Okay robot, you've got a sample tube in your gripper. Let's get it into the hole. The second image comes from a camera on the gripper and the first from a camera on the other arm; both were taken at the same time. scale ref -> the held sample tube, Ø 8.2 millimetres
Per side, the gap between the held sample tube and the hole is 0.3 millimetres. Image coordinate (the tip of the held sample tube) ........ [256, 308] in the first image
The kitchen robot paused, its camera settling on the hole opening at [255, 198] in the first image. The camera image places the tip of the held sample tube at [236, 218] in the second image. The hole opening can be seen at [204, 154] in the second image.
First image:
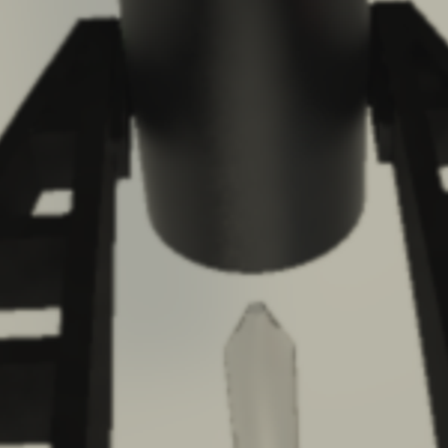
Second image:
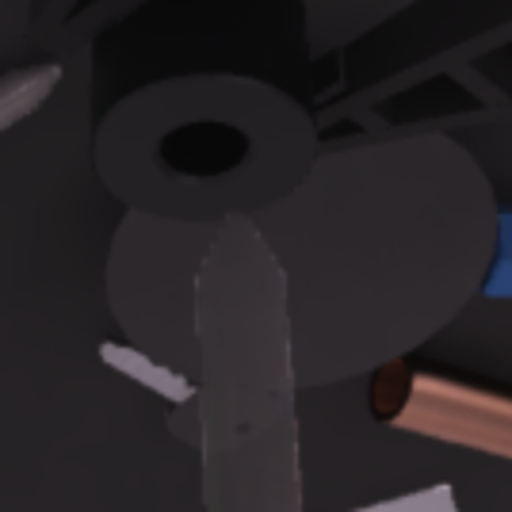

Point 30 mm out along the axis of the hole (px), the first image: [267, 380]
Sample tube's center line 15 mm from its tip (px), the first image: [262, 394]
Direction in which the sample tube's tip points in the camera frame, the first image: [-0.02, -0.76, -0.64]
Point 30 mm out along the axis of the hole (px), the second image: [215, 395]
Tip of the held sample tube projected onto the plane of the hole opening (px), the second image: [231, 128]
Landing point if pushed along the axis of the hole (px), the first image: [251, 228]

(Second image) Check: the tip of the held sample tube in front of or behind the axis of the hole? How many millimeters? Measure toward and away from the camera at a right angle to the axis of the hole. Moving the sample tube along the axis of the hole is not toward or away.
In front, 4 mm

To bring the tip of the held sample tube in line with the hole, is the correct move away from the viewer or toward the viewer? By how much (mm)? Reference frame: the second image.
Away, 4 mm
